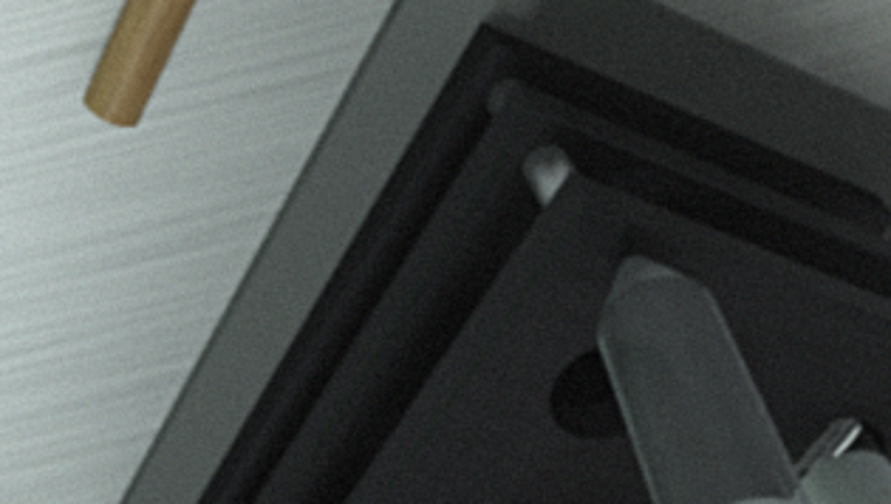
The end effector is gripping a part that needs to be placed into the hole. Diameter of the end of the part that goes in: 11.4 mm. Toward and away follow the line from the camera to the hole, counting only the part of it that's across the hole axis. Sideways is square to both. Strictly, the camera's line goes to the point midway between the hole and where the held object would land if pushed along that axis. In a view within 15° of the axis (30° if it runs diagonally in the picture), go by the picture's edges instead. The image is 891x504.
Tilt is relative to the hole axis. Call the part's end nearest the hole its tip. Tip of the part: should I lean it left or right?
Left.
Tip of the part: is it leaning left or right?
Right.
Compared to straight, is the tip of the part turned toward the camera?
No
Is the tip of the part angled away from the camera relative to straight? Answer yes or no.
yes
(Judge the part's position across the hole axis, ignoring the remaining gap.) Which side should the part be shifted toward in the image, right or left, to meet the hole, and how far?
Left, 8.2 mm
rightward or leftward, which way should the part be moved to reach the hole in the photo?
leftward
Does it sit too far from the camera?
No.
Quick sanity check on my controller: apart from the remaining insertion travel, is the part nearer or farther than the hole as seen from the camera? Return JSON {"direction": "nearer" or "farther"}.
{"direction": "nearer"}
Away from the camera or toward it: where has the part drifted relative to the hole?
Toward it
